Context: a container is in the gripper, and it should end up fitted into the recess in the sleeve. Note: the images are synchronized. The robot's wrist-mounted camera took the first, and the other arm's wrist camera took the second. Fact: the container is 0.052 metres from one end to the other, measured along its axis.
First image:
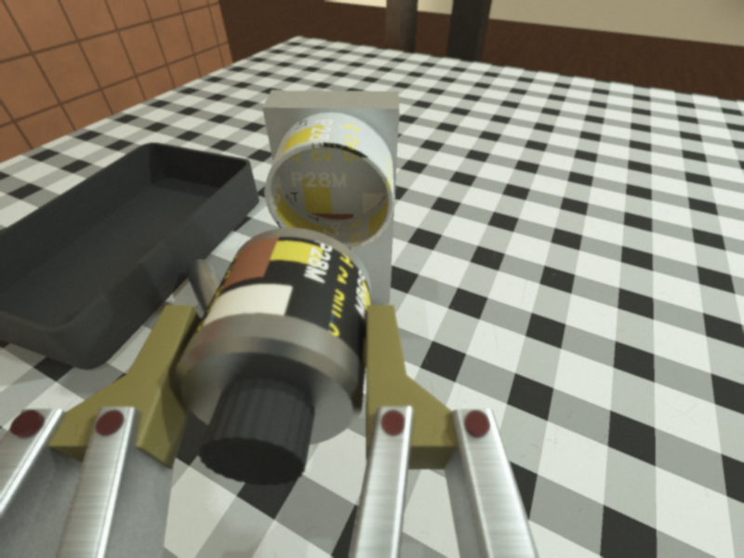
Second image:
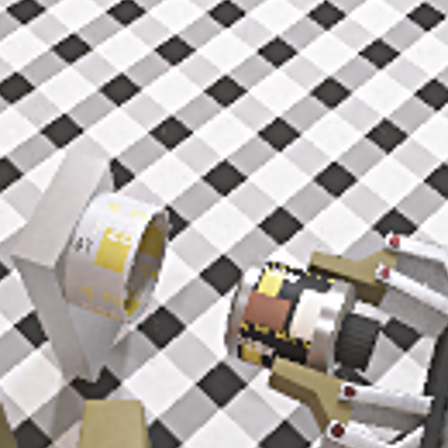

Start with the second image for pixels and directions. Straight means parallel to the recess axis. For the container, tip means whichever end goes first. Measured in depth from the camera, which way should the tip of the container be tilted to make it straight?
Toward the camera
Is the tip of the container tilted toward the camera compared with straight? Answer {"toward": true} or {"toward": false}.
{"toward": false}
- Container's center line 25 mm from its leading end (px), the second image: (303, 325)
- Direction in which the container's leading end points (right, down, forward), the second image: [-0.93, -0.30, 0.21]
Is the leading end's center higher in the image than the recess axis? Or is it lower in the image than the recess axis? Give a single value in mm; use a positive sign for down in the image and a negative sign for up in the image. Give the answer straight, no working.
3
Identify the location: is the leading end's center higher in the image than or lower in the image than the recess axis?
Lower
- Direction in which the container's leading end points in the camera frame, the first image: [0.05, -0.65, 0.76]
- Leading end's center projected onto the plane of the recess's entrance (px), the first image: (319, 201)
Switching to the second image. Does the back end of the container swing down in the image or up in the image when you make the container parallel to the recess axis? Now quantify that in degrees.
Down, 1°
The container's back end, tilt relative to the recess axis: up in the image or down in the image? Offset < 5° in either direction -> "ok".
ok
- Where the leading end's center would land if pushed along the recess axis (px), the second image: (143, 273)
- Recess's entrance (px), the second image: (147, 267)
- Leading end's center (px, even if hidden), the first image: (302, 282)
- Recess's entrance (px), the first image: (329, 203)
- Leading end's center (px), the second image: (242, 306)
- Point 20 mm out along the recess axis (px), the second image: (195, 282)
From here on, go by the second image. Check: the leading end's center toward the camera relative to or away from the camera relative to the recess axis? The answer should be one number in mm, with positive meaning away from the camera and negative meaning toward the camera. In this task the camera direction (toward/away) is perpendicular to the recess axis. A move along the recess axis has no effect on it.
-2
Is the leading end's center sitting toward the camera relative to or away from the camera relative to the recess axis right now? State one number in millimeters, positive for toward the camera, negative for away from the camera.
2
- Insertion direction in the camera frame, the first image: [0.02, -0.71, 0.70]
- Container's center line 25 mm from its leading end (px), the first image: (283, 349)
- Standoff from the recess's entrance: 41 mm
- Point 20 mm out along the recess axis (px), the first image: (323, 238)
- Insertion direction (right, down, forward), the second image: [-0.94, -0.32, 0.13]
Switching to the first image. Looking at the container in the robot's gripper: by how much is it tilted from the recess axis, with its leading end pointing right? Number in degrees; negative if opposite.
3
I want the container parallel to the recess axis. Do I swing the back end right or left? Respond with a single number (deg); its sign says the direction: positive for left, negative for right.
-3
